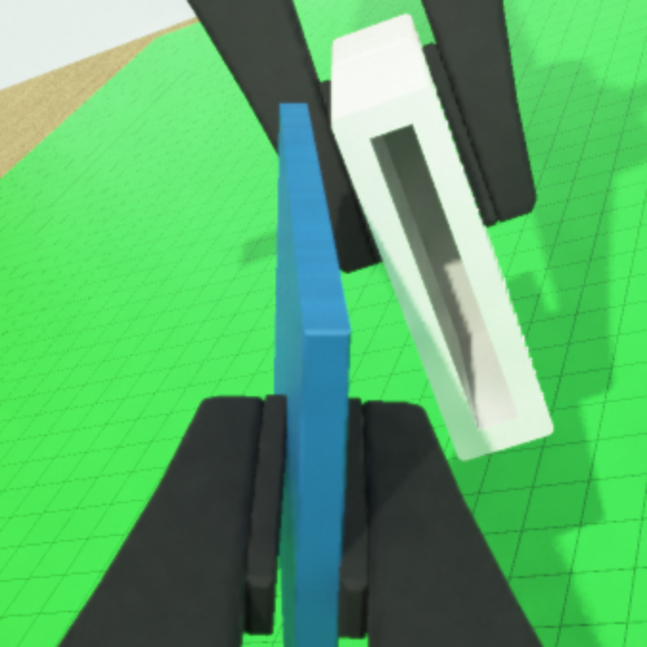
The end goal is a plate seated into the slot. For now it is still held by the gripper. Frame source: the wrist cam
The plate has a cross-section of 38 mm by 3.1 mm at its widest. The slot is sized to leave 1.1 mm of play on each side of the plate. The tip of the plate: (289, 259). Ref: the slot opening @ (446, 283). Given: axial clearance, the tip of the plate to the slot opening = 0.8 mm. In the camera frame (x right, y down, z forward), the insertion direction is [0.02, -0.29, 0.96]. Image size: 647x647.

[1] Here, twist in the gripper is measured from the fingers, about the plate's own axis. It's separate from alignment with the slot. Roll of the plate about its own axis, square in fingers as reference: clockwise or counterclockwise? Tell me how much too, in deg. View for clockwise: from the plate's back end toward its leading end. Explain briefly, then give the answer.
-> Across its leading end, its midline runs from (276, 259) to (302, 259)
Square in the fingers, that would run from (276, 259) to (302, 259)
So it's rolled about 0°
Answer: 0°
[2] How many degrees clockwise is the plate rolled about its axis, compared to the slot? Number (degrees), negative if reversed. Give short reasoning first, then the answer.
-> Across its leading end, its midline runs from (276, 259) to (302, 259)
Matched to the slot, that would run from (277, 263) to (301, 254)
So it's rolled about 22° clockwise
Answer: 22
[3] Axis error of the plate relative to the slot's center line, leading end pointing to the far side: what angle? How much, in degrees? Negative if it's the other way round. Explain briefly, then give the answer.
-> If it were straight, the plate would be seen about 23° from end-on
It's seen about 22° from end-on
Its back end leans 23 - 22 = 1° to the near side, so its leading end points to the far side
Answer: 1
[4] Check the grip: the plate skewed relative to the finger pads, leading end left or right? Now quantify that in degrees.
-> 4° left
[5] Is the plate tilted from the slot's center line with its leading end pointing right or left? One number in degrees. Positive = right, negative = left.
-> -4
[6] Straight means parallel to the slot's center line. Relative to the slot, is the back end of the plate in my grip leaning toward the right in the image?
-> Yes
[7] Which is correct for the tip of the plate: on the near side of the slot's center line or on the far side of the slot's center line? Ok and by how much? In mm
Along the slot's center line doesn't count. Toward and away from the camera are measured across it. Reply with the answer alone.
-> 4.6 mm to the near side
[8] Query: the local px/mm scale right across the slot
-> 8.4
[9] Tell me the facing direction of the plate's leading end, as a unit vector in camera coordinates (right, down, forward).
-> [-0.05, -0.27, 0.96]
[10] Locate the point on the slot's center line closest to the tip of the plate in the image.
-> (447, 285)
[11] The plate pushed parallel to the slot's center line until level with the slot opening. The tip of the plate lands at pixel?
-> (289, 256)
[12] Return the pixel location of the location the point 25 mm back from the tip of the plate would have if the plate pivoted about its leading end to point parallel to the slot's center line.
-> (279, 360)
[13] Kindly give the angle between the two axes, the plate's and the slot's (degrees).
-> 4
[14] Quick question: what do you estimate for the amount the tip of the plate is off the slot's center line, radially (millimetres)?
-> 18.9
